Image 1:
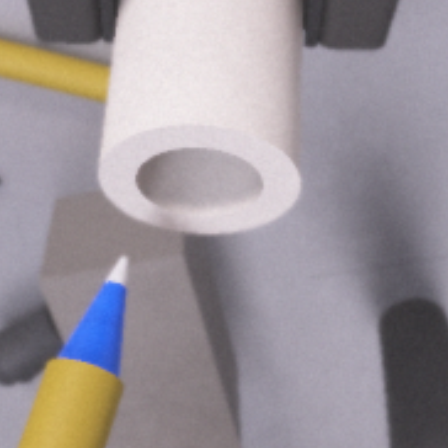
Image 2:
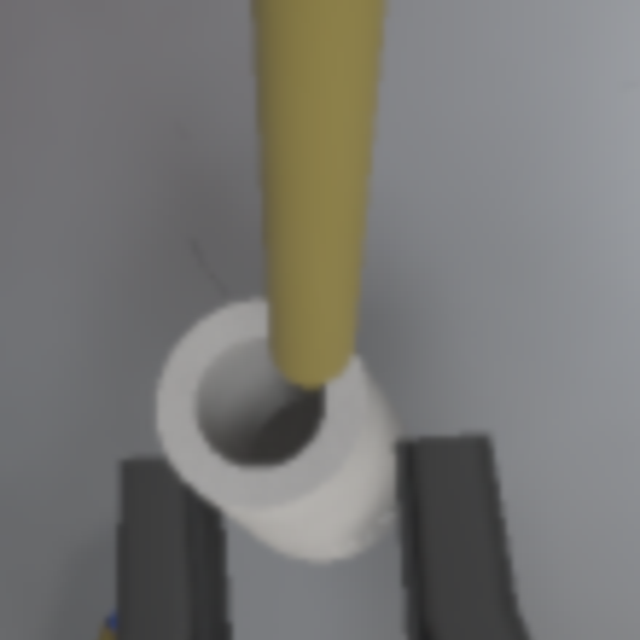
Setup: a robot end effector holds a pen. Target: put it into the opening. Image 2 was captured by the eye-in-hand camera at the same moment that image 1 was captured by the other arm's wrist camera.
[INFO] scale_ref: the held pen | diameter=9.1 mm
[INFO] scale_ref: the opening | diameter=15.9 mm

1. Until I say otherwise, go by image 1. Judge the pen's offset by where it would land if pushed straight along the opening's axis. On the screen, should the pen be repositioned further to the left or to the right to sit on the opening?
It should be repositioned further to the right.
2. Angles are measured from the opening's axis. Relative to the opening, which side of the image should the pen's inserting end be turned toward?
Left
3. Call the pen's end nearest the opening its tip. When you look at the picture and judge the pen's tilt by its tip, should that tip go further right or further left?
The tip should go further left.
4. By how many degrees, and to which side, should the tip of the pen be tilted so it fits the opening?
11° to the left
